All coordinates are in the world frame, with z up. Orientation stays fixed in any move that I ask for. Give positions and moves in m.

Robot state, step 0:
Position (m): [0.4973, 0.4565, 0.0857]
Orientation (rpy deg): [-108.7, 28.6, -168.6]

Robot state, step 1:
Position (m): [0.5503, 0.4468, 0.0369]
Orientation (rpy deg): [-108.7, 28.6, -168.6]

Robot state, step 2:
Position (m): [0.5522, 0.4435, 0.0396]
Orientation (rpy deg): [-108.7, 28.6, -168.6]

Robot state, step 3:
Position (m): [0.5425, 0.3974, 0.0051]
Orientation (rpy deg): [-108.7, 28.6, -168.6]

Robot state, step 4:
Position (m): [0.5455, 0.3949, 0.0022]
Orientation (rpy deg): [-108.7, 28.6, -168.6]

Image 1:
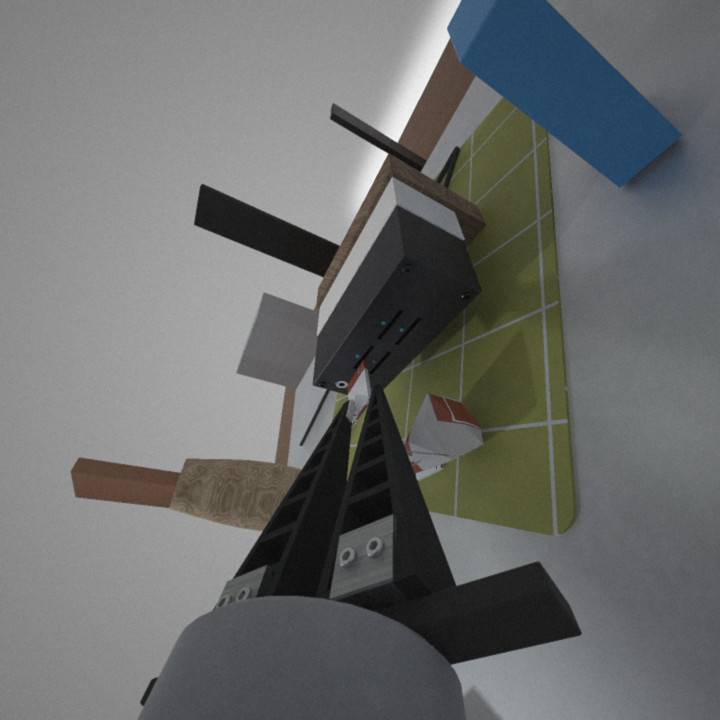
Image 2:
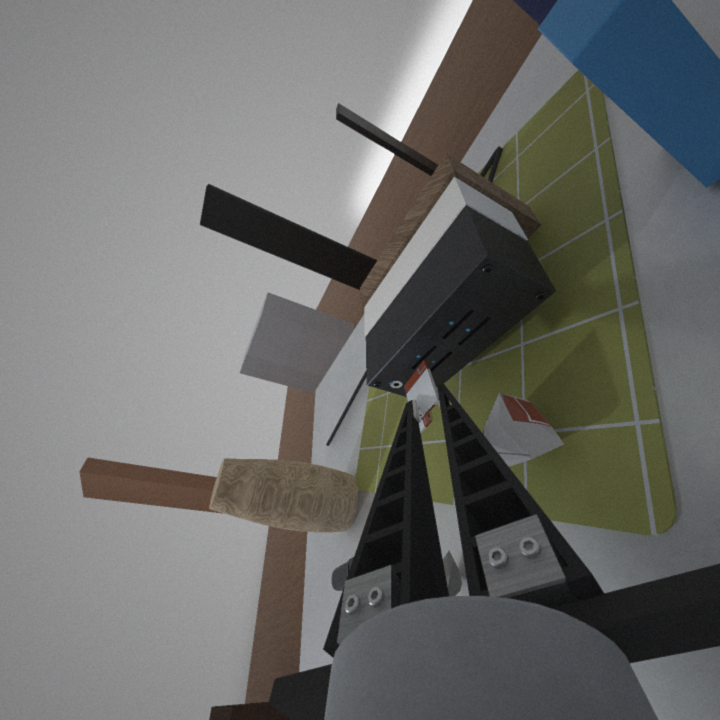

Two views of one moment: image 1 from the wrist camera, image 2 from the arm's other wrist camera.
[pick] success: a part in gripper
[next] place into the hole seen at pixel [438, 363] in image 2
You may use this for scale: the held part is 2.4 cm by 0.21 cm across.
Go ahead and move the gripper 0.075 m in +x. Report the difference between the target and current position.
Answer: [0.0750, 0.0000, 0.0000]
